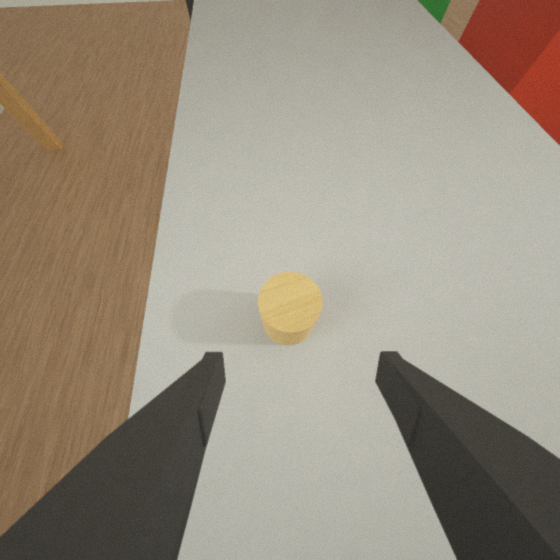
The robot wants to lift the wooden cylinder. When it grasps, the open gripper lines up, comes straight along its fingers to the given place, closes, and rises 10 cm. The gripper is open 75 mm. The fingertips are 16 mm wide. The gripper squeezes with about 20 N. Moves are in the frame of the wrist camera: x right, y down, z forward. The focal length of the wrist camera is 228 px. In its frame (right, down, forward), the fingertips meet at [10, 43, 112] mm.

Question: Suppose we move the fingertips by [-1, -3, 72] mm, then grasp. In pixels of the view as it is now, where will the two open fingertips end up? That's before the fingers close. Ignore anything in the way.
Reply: [244, 329] and [337, 328]

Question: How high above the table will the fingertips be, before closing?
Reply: 56 mm

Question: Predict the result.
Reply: It slips out as the fingers close.

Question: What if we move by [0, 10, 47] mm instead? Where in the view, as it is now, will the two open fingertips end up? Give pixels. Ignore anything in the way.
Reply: [241, 354] and [348, 354]

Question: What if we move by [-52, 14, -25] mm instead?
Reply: [74, 428] and [270, 428]

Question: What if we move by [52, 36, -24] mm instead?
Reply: [344, 481] and [536, 481]

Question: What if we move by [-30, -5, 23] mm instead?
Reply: [184, 343] and [310, 342]
